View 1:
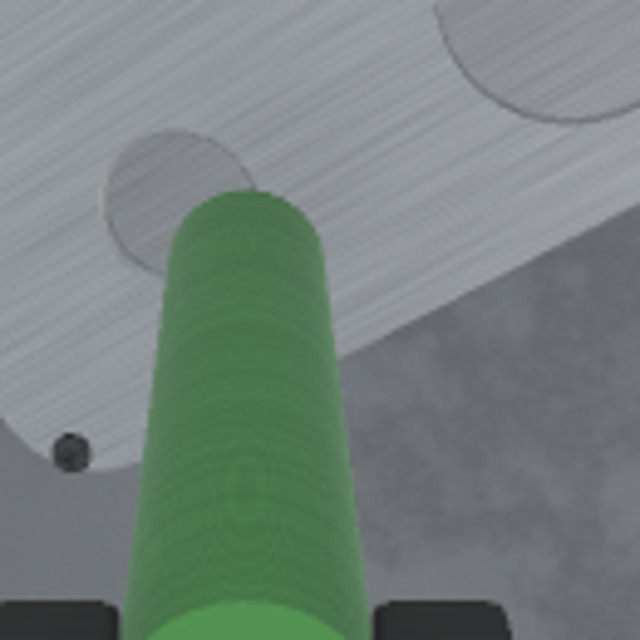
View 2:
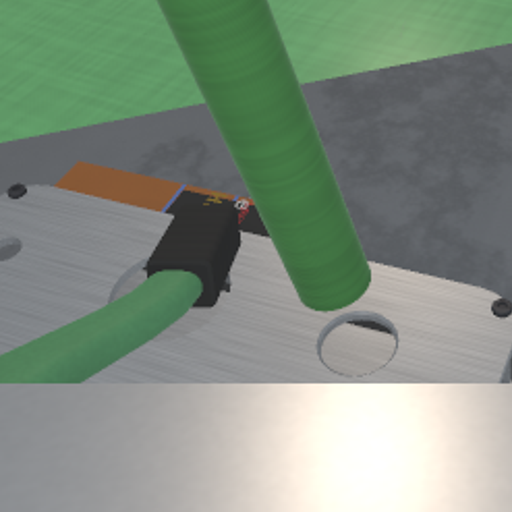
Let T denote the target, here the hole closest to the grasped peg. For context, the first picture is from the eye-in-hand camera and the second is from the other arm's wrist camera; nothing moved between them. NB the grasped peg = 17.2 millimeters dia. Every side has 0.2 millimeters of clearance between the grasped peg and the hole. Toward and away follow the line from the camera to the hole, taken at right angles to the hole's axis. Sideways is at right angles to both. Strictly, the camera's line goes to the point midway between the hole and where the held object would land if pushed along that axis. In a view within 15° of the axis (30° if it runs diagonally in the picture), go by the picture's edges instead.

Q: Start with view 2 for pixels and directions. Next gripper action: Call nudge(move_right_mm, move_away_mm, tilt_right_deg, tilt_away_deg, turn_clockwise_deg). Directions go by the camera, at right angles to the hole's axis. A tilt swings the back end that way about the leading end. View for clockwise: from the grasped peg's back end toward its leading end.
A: nudge(2.6, -9.0, 9, -4, 0)
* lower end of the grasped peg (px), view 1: x=246, y=268
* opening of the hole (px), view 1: x=179, y=211
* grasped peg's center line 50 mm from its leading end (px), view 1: x=246, y=430
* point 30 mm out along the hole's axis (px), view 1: x=133, y=319
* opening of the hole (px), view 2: x=357, y=342
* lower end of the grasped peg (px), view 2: x=334, y=282
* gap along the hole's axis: 11.6 mm
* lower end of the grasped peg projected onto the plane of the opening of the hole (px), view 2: x=341, y=315
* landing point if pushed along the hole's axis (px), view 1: x=259, y=229
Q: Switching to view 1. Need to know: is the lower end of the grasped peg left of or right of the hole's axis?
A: right
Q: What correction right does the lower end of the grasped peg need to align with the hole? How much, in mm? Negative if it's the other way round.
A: -9.2
